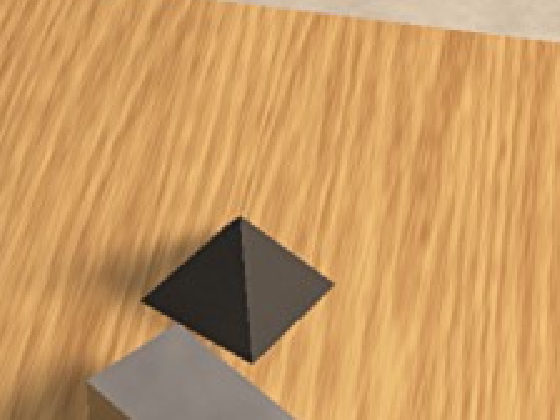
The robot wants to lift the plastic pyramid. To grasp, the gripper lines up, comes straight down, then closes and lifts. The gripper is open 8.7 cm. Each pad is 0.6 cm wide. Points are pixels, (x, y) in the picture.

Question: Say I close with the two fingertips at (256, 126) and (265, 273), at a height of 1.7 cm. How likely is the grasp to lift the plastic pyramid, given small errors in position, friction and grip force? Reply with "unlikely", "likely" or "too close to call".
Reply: unlikely
